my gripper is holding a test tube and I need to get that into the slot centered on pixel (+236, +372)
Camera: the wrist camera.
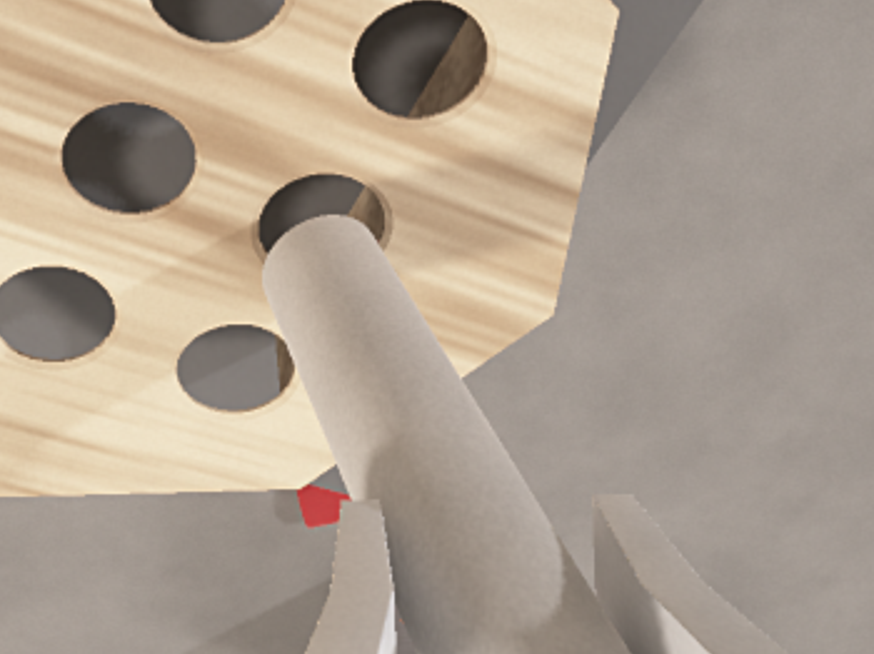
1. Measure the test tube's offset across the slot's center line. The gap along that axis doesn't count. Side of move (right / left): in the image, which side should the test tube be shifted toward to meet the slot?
Left
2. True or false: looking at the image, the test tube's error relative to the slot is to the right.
True
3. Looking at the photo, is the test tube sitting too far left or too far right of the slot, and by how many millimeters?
Too far right, 17.6 mm
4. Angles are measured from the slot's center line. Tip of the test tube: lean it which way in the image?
Right
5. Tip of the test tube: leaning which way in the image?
Left
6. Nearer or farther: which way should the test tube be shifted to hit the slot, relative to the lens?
Farther
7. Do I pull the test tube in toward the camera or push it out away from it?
Push it out away from the camera, 29.4 mm.
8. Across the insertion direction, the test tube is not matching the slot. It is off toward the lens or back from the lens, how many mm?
Toward the lens, 29.4 mm.
